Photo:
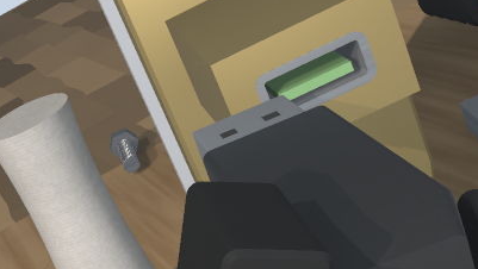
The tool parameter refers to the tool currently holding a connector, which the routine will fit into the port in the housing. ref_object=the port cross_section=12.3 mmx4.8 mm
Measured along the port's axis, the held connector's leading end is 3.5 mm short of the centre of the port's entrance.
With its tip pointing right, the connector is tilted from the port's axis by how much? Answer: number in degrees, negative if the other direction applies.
-1
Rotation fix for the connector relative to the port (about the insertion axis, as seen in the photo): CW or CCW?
CCW
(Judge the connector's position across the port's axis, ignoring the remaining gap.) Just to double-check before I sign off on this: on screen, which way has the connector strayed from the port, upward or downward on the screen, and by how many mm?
Downward, 5.7 mm
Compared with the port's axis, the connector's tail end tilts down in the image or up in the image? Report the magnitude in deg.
1° up
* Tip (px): [242, 128]
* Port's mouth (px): [316, 78]
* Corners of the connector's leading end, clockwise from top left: [191, 131], [282, 93], [293, 125], [202, 162]
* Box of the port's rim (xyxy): [263, 38, 368, 115]
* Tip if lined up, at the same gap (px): [325, 84]
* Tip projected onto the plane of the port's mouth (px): [235, 121]
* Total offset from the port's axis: 11.2 mm
